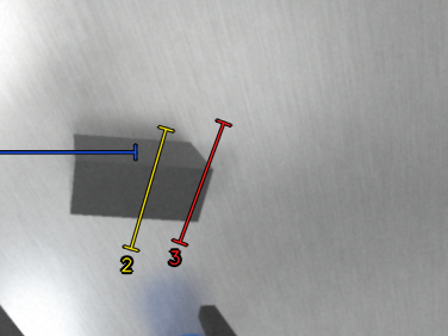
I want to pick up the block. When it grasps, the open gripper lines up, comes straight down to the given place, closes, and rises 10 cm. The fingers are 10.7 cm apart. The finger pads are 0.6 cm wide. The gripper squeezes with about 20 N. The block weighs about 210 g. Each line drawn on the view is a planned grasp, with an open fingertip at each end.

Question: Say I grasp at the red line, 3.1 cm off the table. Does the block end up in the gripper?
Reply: No.
